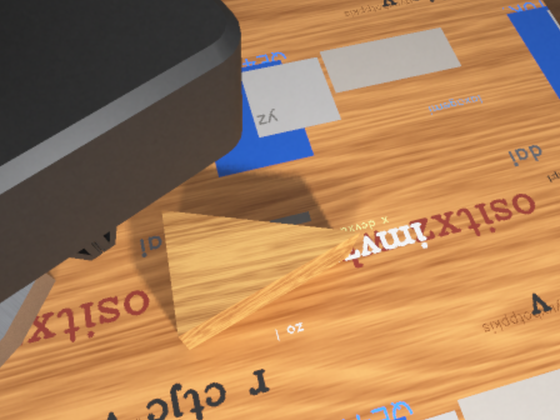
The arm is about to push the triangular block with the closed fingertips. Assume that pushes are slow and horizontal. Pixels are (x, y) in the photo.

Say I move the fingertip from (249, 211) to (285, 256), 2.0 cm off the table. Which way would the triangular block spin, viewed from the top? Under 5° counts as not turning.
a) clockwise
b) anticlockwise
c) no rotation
a
